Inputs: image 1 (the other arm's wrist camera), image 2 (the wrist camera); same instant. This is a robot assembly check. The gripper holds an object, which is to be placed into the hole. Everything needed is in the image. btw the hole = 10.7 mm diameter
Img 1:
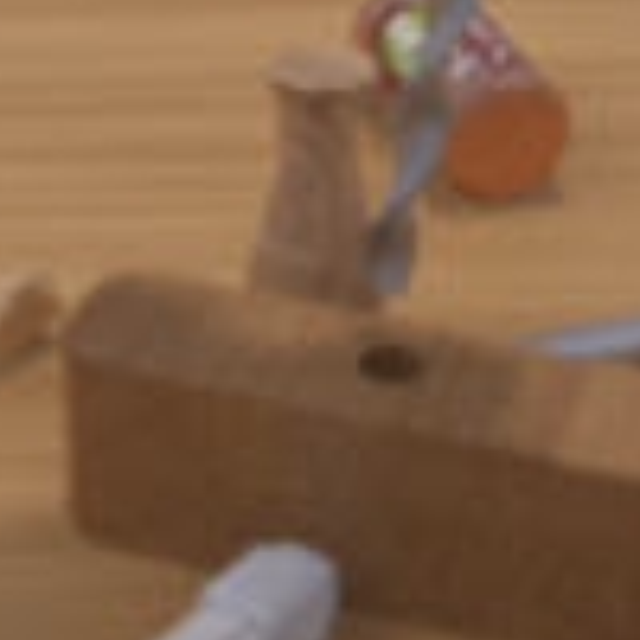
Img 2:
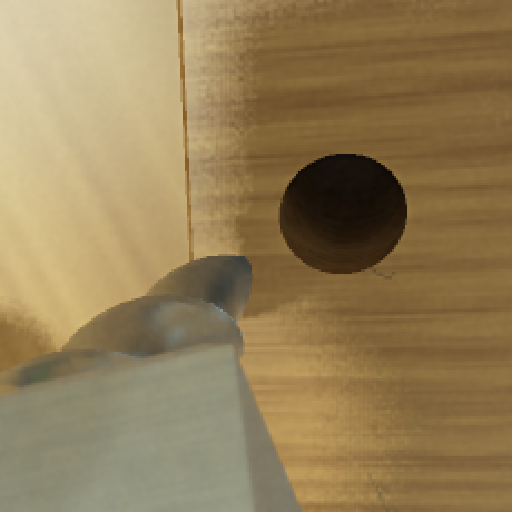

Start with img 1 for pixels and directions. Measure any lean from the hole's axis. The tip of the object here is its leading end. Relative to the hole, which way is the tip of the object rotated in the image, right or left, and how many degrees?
Left, 9 degrees

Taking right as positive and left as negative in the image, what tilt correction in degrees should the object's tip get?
9°

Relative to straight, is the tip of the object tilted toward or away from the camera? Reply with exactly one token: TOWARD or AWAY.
TOWARD

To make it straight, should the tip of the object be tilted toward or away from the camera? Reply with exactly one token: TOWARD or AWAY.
AWAY

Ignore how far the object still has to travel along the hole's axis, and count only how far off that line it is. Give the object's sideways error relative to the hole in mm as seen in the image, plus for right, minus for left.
-3 mm

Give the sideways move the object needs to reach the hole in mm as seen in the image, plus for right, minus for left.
+3 mm

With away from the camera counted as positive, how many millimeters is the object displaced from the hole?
11 mm
